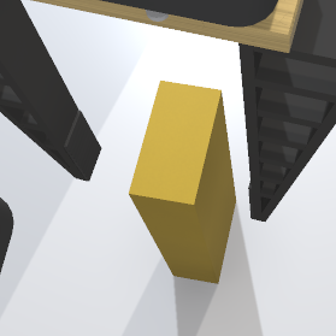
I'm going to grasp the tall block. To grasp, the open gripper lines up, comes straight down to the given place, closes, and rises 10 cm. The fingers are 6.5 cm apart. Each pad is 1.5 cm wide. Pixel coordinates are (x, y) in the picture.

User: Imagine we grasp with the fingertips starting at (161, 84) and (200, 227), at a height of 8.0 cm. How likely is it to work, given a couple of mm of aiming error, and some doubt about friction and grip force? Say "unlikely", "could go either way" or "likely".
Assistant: could go either way
